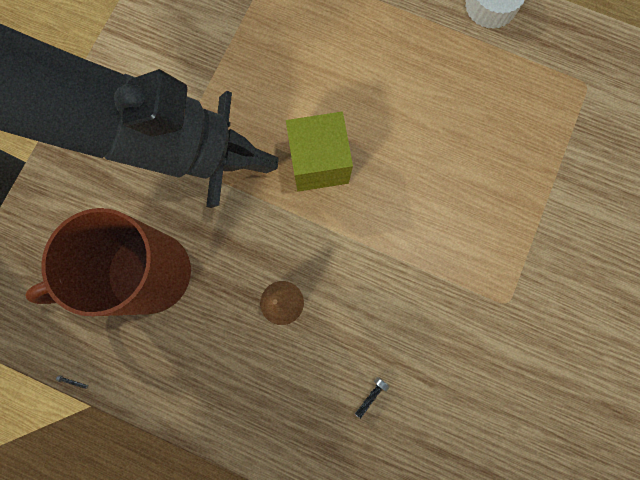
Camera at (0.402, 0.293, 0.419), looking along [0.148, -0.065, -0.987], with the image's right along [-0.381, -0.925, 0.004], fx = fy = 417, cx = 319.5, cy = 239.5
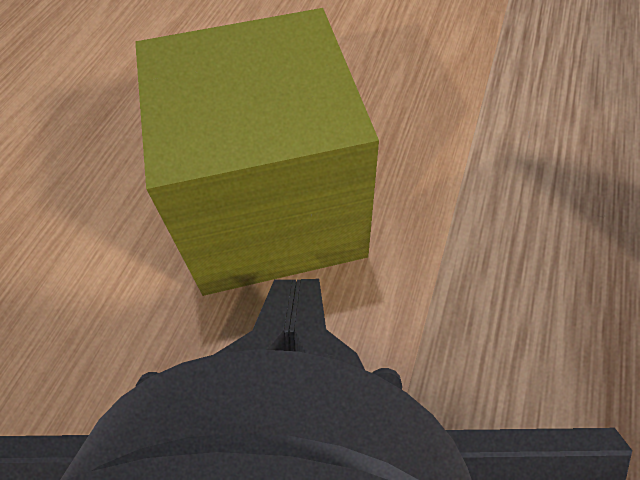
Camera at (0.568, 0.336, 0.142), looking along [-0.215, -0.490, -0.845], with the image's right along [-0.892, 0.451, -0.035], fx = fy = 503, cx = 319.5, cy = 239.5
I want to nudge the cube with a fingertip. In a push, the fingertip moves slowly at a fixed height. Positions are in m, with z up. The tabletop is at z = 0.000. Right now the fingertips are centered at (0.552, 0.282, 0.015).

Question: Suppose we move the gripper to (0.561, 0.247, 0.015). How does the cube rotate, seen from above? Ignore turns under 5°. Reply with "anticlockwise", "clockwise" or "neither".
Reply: clockwise
